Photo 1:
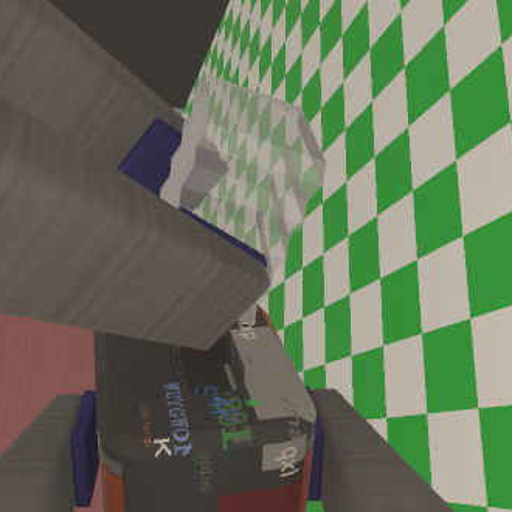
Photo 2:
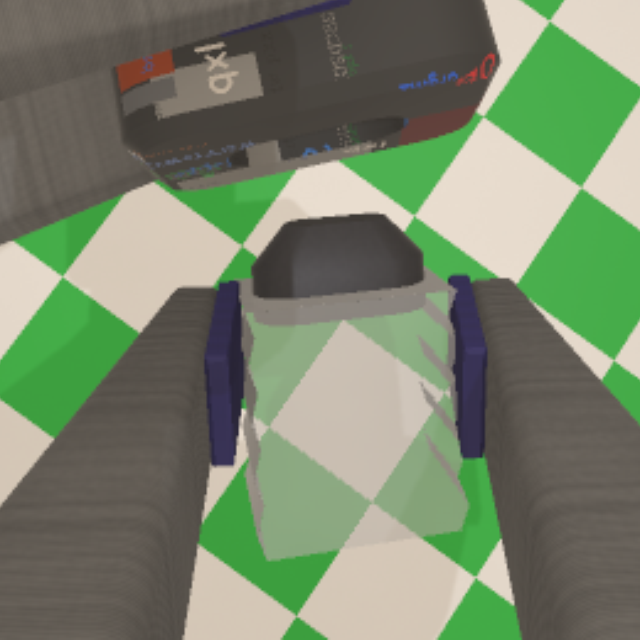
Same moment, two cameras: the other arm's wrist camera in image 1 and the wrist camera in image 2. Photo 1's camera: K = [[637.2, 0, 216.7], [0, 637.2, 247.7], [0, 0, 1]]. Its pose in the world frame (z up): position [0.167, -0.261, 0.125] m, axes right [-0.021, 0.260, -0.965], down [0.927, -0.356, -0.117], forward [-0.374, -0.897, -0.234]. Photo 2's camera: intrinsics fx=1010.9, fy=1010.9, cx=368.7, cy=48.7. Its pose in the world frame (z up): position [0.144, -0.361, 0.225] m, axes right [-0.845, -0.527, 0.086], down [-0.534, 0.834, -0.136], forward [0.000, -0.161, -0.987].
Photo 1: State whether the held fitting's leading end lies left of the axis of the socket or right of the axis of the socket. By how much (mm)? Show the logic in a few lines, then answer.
Leading end at (183, 303), socket at (204, 353)
Gap along the axis ≈ 10.4 mm
Pushed straight in, it lands at (183, 355)
Its miss has a component of 20.7 px left
Scale that way ≈ 5.74 px/mm
Offset = 20.7 / 5.74 = 3.6 mm
So: 3.6 mm left

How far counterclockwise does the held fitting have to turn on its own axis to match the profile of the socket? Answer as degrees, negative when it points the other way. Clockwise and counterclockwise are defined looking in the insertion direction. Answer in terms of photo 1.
8

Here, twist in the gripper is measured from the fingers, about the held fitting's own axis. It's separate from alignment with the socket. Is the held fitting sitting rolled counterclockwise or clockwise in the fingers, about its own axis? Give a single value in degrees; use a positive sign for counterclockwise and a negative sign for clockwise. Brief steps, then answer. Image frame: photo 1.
Across its leading end, its midline runs from (167, 299) to (198, 307)
Square in the fingers, that would run from (167, 301) to (198, 306)
So it's rolled about 10° clockwise
So: -10

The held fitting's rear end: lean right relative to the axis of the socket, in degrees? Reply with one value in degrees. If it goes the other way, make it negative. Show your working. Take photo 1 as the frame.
Leading end at (183, 303)
30 mm back along its center line: (248, 143)
If it were straight, that would be at (182, 125)
The difference has a component of 65.9 px right
At about 6.85 px/mm, that's 65.9 / 6.85 = 9.6 mm
Its rear end leans asin(9.6 / 30) = 19° that way, so its leading end points left
So: 19

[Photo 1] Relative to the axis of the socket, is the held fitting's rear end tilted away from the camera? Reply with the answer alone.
No
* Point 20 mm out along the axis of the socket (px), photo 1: (205, 249)
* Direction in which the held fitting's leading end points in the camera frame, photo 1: [-0.34, 0.81, 0.47]
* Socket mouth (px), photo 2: (318, 142)
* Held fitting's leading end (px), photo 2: (335, 219)
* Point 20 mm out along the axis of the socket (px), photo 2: (354, 303)
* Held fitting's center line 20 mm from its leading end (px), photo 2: (345, 389)
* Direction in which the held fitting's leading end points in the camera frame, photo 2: [-0.06, -1.00, 0.01]
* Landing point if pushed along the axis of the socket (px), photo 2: (317, 135)
